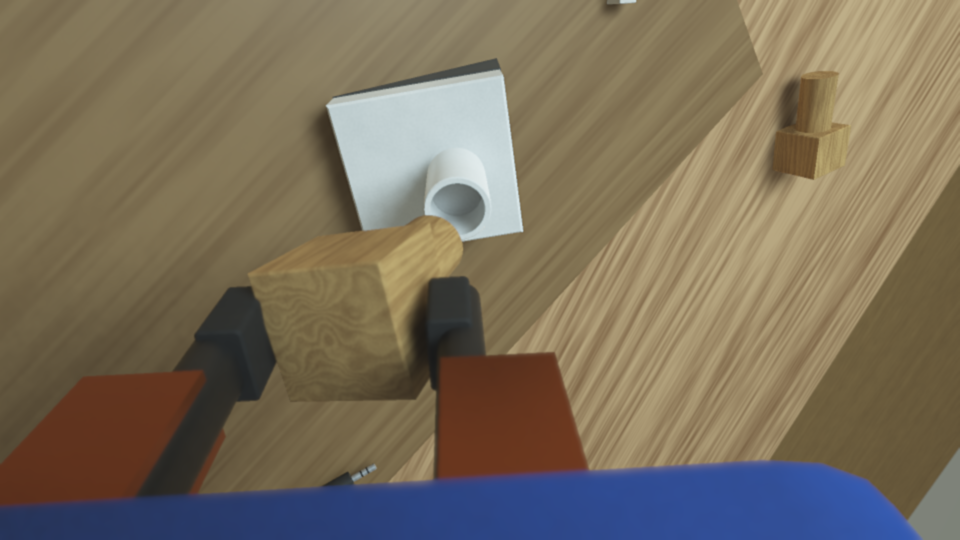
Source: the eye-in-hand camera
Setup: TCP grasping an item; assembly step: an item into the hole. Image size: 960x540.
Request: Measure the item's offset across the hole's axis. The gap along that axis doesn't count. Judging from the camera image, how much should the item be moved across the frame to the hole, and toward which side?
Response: 8 mm toward the right
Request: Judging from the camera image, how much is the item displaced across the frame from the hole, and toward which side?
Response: 8 mm toward the left
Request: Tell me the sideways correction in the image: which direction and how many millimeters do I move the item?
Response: Right, 8 mm
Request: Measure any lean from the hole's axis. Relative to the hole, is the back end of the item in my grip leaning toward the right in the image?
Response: No
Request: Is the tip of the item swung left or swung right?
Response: It's swung right.
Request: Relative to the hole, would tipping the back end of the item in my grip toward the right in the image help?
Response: Yes
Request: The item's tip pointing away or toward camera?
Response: away
